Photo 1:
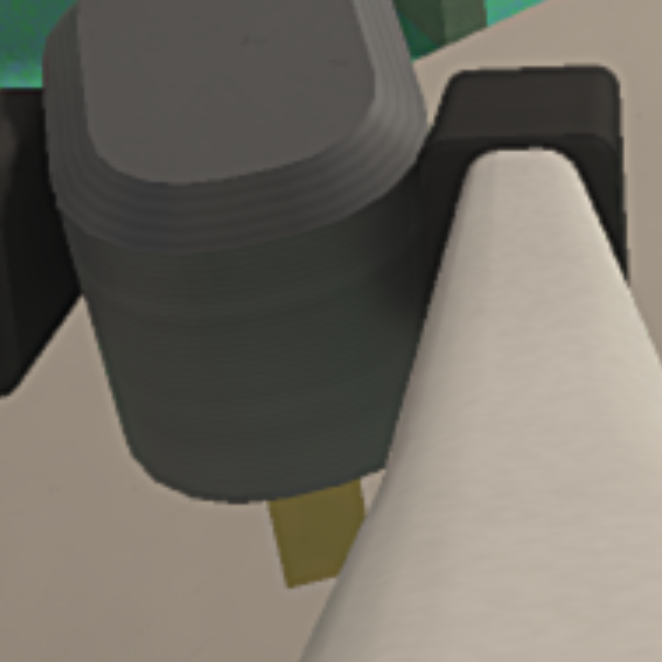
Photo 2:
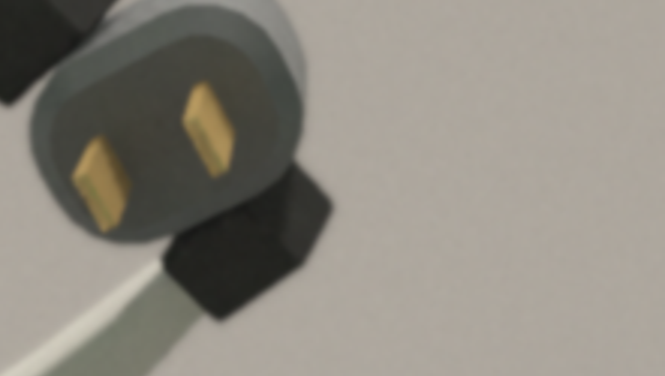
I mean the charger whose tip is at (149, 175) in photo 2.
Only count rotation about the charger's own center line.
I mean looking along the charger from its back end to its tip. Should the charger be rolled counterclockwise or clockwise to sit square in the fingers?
Clockwise
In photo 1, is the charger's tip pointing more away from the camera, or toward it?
Away
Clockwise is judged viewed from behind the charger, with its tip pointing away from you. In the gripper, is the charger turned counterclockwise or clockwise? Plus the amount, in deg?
15 deg counterclockwise
